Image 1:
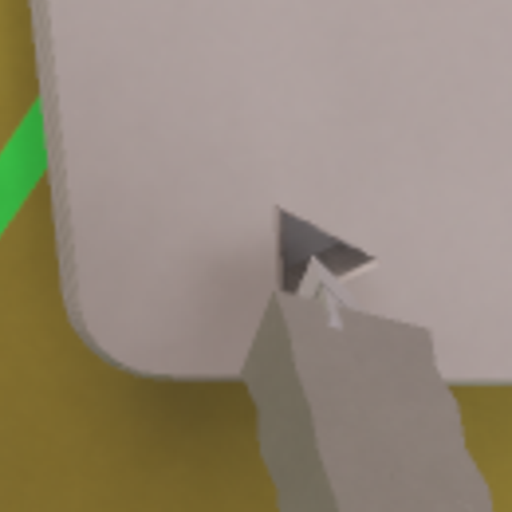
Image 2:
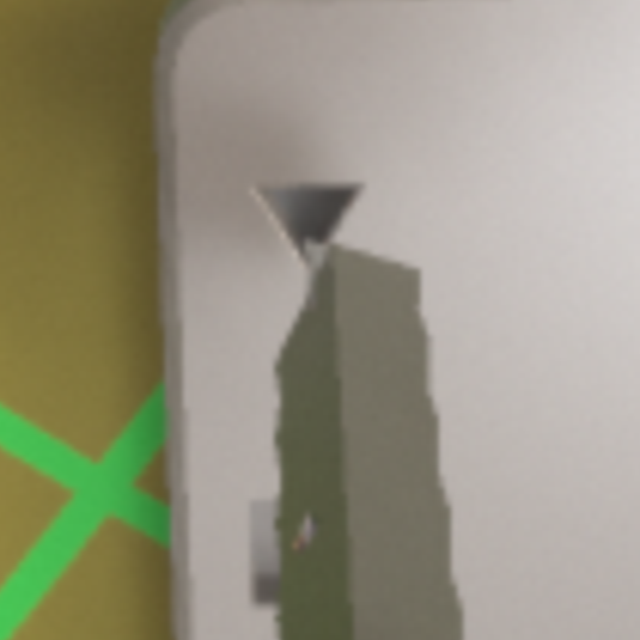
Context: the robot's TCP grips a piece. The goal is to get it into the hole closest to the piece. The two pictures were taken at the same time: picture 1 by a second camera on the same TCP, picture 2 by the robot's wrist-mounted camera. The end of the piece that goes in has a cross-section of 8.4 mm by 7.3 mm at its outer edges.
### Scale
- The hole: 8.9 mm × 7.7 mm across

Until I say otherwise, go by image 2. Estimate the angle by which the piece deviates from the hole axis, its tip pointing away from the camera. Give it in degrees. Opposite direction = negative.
-12

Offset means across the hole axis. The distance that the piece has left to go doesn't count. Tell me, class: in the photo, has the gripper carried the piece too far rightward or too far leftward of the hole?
It has carried it too far rightward.

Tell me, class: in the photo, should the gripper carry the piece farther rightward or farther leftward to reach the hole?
It should carry it farther leftward.

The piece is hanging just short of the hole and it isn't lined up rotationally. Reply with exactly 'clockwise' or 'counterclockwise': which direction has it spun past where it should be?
clockwise

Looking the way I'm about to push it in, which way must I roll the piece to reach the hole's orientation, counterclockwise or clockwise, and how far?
Counterclockwise, 22°.

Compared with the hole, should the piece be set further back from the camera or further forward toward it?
Further forward

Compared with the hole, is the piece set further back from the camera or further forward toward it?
Further back

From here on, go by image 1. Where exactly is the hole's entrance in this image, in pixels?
(312, 261)

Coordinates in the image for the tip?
(322, 307)

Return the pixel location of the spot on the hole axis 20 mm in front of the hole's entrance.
(299, 398)

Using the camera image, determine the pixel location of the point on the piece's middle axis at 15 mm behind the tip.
(356, 417)

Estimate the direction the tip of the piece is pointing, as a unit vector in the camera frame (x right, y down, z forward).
[-0.20, -0.65, 0.74]

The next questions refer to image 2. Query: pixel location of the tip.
(343, 276)

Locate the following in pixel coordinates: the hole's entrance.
(308, 216)

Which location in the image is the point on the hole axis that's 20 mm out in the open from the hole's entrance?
(314, 301)

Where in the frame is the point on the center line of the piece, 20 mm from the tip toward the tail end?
(353, 422)

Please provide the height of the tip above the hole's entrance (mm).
11.3

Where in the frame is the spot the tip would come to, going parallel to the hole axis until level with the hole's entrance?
(338, 230)

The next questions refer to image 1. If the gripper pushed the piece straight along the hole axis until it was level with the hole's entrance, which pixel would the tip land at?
(328, 233)
